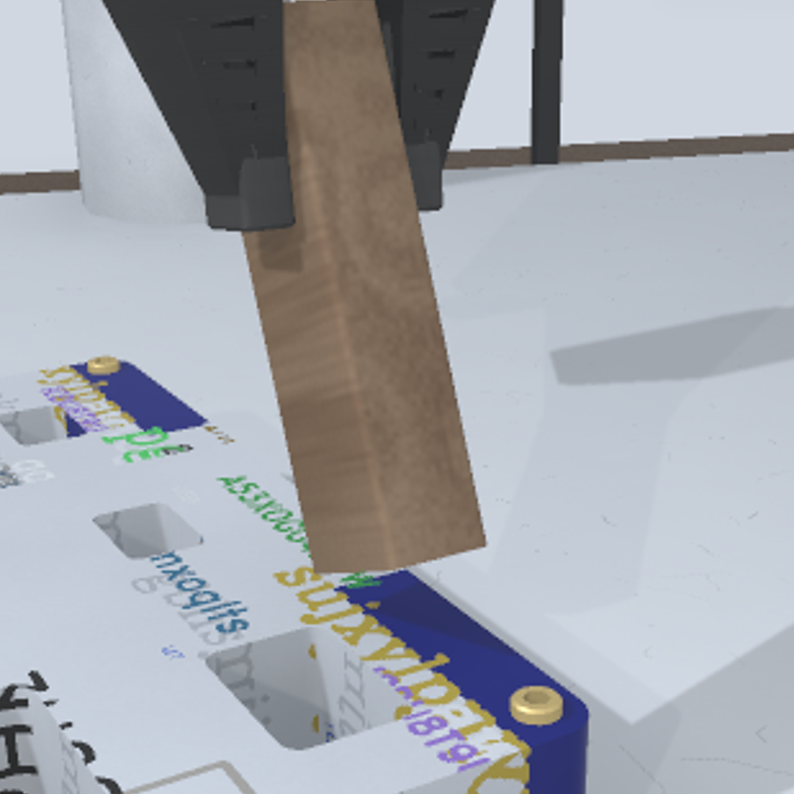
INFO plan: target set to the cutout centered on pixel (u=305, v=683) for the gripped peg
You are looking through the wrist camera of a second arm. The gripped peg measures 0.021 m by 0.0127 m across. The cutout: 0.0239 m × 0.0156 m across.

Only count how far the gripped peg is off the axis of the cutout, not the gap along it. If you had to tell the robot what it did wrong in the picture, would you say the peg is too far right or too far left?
I'd say it's too far right.

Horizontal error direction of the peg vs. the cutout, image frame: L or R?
R

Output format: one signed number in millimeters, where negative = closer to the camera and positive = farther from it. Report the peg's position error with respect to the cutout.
10.6

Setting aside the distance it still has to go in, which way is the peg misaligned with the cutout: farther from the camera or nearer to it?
Farther

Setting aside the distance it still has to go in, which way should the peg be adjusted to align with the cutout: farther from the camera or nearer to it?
Nearer

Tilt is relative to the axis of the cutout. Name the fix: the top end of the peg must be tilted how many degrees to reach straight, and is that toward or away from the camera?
21 degrees toward the camera

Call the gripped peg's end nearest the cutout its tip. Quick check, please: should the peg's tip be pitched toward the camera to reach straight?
No

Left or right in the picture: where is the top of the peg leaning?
Left
